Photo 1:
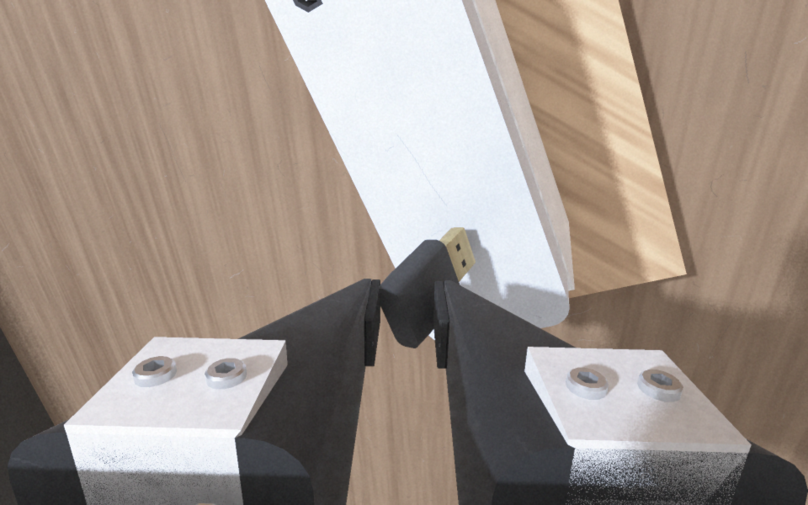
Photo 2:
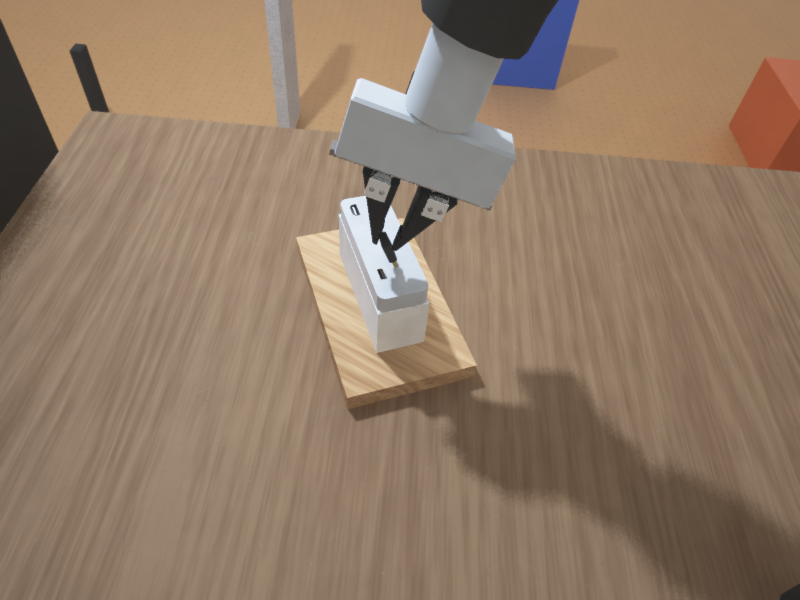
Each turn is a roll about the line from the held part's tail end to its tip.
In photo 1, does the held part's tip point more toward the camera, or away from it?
Away

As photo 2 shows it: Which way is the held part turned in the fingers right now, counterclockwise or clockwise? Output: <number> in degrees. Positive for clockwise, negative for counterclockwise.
-25

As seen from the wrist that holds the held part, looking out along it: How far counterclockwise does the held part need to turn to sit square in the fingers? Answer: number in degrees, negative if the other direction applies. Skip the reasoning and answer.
-25

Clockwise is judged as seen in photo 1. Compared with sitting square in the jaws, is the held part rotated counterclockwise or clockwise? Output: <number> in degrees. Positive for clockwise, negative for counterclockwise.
-25

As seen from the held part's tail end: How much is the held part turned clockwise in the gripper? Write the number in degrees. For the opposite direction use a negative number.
-25
